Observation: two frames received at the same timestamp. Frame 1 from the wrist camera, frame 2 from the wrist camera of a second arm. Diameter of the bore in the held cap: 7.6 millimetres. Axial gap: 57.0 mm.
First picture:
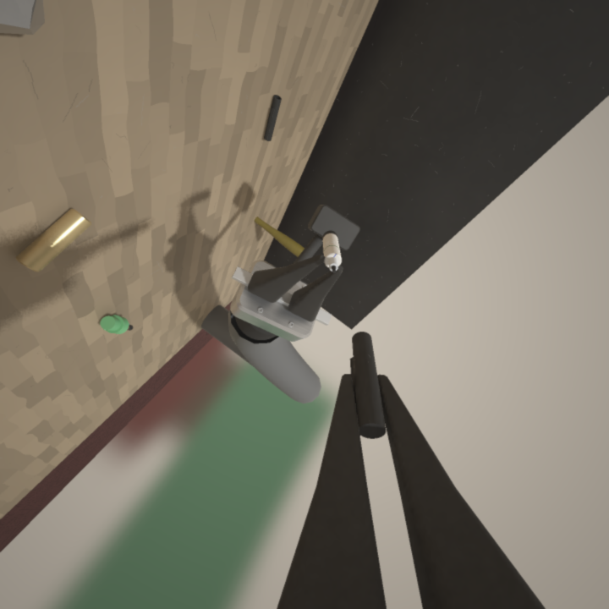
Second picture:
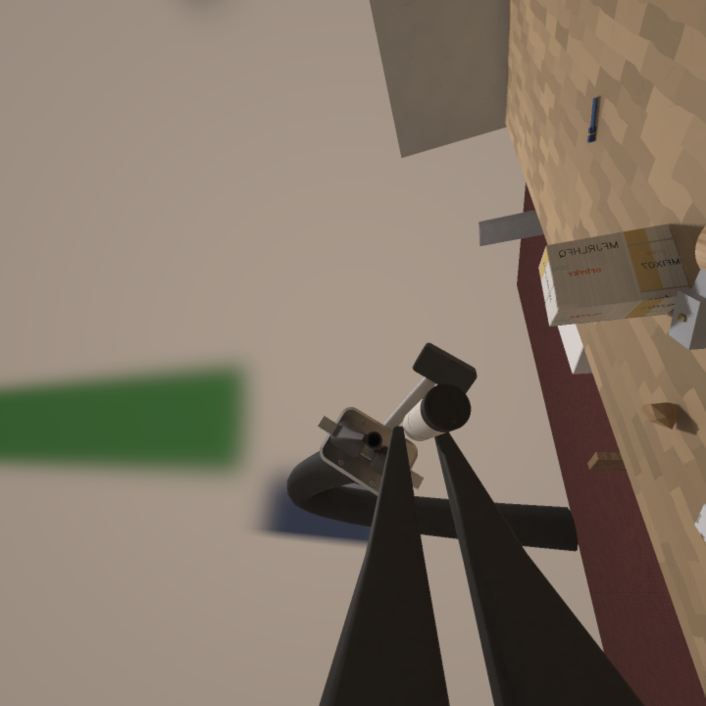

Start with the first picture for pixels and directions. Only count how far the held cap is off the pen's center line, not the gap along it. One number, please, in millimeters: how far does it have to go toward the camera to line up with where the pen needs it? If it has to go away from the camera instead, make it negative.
+9.1 mm
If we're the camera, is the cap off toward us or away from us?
away from us
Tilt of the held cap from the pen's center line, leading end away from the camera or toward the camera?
Away
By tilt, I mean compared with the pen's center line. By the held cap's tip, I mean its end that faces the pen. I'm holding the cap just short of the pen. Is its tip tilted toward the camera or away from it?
Away from the camera.
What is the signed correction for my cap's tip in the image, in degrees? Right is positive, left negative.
-3°
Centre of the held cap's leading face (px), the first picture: (361, 338)
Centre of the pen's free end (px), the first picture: (334, 271)
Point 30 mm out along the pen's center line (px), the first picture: (337, 297)
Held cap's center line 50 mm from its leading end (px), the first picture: (371, 427)
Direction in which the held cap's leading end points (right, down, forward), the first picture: [0.09, -0.57, 0.82]
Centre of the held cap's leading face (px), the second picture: (373, 439)
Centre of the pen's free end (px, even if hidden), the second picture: (411, 429)
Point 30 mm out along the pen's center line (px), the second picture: (402, 435)
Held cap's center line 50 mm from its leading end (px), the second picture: (374, 445)
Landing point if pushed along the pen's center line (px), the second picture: (381, 429)
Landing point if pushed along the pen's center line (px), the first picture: (349, 280)
